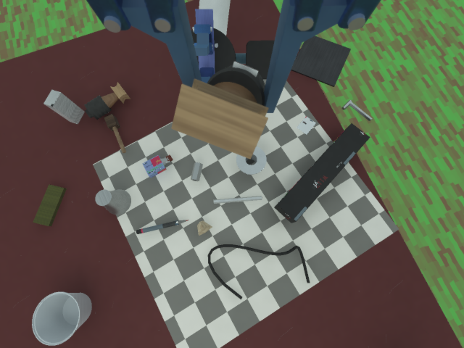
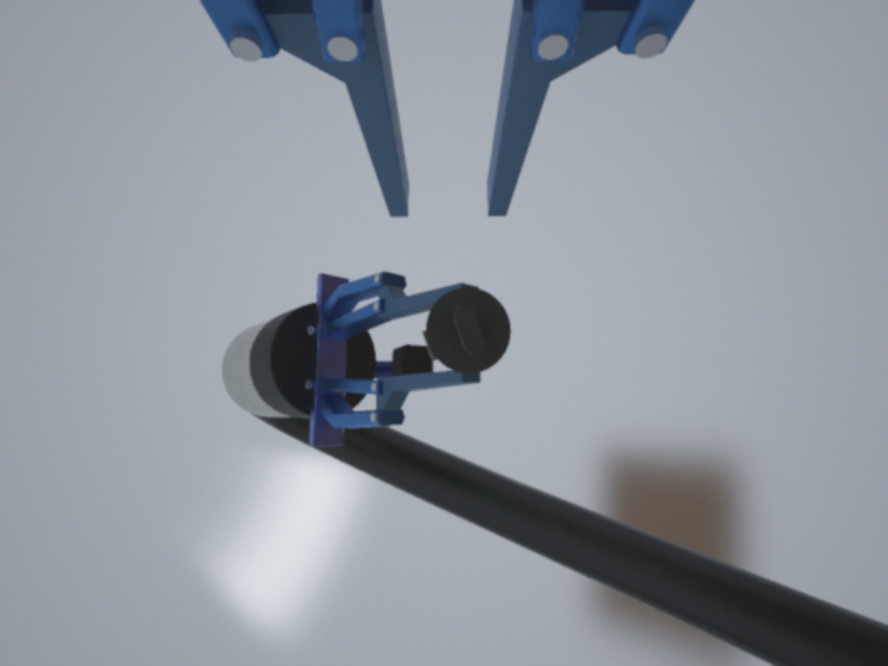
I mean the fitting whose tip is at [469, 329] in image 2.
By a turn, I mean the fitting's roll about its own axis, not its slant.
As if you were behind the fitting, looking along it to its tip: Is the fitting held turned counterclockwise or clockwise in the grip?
Clockwise

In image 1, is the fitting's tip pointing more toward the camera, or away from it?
Away

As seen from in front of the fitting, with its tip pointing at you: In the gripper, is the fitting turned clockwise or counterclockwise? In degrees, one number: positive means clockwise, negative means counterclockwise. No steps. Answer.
-20

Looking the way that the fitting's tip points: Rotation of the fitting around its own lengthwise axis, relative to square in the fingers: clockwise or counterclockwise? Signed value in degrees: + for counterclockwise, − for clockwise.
-20
